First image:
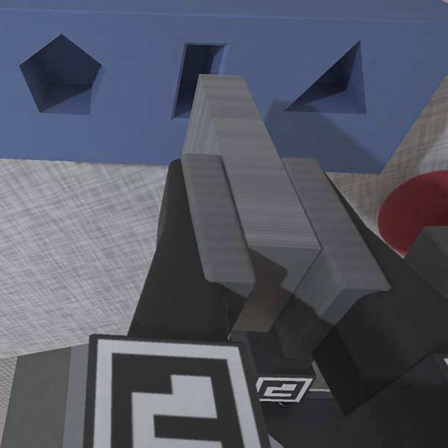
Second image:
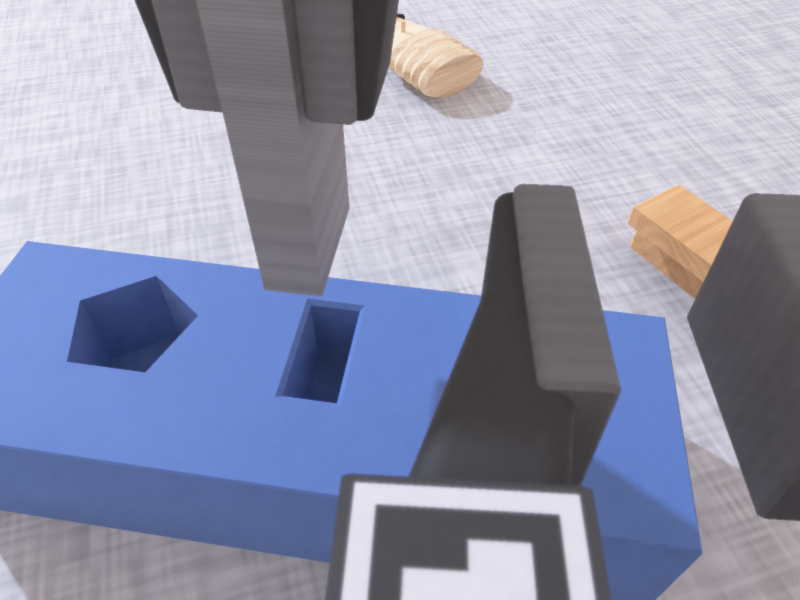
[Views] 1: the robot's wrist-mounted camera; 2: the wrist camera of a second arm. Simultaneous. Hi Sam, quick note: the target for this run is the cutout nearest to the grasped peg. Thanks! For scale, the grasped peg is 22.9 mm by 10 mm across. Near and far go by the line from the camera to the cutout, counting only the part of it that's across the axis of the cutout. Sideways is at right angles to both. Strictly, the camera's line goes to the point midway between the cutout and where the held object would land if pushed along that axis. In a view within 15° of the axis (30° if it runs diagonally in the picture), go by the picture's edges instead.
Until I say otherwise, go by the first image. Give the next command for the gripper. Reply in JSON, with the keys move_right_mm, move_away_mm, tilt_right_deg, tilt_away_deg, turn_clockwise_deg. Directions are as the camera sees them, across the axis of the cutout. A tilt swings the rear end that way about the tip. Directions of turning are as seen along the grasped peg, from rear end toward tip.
{"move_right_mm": -0.5, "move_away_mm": 3.8, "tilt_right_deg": 1, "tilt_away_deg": 0, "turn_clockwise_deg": 0}
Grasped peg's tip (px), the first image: [209, 118]
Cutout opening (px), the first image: [198, 85]
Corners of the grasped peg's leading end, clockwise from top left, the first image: [199, 74], [242, 75], [218, 155], [182, 154]
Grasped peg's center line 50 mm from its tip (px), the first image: [253, 272]
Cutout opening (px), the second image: [322, 348]
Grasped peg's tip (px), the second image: [309, 246]
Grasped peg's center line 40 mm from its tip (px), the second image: [277, 28]
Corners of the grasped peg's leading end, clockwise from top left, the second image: [298, 203], [349, 208], [322, 296], [264, 290]
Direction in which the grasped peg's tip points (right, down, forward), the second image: [0.00, 0.66, 0.75]
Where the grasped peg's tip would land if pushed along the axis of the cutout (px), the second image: [320, 334]
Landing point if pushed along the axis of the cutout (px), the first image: [196, 74]

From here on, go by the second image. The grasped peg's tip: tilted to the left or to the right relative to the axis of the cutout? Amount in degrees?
Right, 0.8°

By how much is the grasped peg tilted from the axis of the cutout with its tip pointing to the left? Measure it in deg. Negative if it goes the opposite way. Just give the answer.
-0.8

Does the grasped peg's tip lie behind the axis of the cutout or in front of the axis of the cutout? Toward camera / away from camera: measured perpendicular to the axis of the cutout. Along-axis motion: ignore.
Behind
